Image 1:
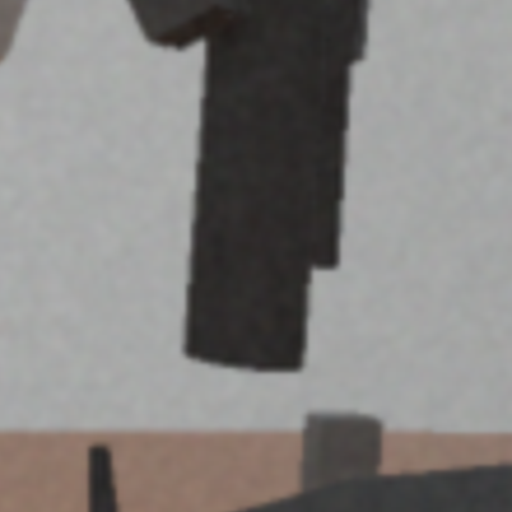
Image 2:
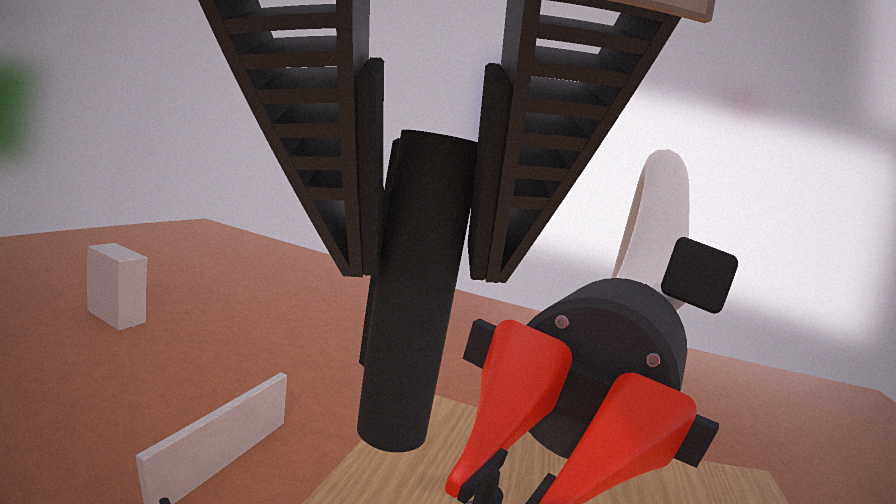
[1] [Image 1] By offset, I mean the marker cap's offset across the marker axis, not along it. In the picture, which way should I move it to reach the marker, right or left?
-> left

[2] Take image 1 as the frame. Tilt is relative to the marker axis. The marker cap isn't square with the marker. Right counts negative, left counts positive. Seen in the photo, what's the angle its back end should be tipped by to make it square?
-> 9°

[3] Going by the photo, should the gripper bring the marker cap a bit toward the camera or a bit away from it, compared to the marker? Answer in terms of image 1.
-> A bit toward the camera, 12.4 mm.

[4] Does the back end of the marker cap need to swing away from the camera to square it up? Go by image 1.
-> Yes
